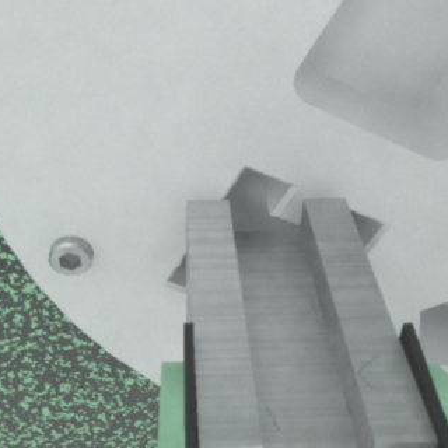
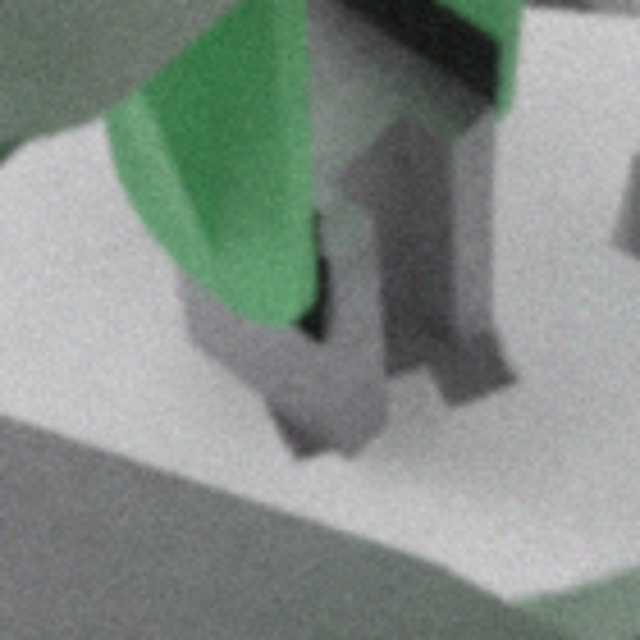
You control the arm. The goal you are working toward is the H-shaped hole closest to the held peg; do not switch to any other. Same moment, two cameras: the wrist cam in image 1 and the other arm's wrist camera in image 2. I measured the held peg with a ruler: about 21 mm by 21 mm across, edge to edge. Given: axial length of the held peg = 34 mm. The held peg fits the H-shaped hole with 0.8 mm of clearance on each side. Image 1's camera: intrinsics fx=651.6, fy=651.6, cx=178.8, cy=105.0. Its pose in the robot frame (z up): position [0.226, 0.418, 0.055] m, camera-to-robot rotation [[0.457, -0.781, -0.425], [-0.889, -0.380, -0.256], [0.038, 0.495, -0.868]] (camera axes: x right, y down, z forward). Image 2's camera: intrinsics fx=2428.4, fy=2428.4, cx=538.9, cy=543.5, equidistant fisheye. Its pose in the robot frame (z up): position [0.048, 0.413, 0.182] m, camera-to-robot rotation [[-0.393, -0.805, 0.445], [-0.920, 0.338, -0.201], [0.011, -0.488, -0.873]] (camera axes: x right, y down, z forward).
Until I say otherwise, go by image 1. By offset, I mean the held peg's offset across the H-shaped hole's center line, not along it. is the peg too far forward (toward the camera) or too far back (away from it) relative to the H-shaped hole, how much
too far forward, 1.6 mm
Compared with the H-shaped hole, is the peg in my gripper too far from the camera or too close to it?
It's too close to the camera.
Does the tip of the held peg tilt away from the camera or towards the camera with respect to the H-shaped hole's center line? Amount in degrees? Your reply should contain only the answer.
Towards, 1 degree
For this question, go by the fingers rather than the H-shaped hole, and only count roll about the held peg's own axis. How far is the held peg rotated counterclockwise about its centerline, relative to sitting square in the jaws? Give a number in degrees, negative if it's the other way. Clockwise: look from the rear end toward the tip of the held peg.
0
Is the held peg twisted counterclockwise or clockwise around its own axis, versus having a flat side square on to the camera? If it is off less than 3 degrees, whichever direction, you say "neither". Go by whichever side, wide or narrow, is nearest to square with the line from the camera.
Clockwise
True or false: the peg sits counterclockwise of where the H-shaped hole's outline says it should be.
True.
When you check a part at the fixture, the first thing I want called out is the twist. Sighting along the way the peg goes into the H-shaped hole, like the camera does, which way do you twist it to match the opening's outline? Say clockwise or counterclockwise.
clockwise
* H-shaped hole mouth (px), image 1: (274, 256)
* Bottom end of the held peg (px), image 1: (261, 257)
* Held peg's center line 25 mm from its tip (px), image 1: (291, 425)
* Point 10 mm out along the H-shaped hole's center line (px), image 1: (287, 310)
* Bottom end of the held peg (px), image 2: (341, 330)
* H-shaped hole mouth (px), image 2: (365, 329)
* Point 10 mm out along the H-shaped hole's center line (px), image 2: (360, 269)
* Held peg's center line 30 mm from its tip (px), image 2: (324, 143)
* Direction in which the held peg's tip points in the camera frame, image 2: [-0.02, 0.46, 0.89]
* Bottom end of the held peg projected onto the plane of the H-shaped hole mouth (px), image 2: (341, 337)
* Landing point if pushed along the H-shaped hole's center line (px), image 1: (259, 251)
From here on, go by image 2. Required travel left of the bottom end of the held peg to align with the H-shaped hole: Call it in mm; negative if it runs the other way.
-2.4
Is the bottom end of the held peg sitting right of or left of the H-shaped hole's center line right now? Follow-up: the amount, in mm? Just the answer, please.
Left, 2.4 mm
